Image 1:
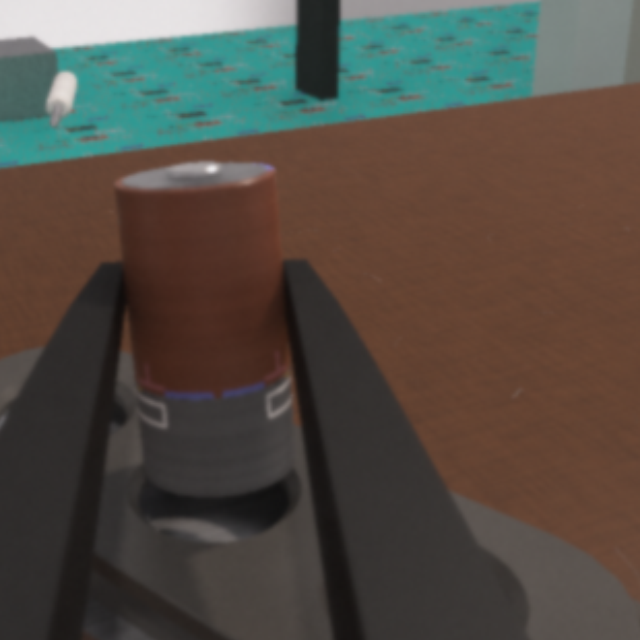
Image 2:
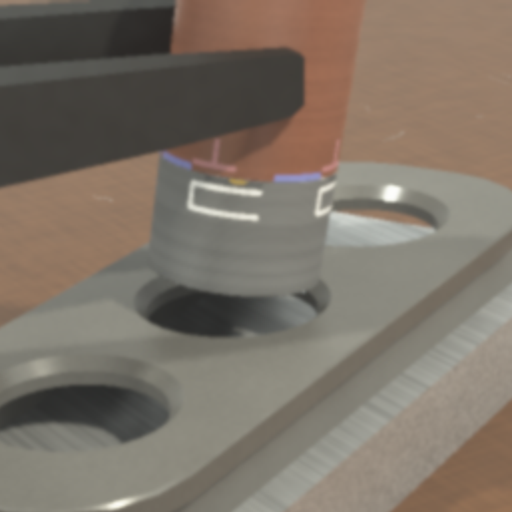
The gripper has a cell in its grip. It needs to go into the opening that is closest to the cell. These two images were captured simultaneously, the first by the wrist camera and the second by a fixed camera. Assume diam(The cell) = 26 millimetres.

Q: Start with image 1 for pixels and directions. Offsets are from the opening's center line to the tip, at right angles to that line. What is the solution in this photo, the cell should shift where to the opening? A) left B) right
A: A
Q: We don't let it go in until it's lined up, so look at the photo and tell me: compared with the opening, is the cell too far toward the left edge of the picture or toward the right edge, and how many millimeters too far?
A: Toward the right edge, 1.1 mm
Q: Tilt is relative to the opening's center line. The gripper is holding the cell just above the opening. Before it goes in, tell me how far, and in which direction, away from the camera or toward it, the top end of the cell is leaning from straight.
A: 9 degrees, away from the camera
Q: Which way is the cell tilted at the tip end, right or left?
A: Right
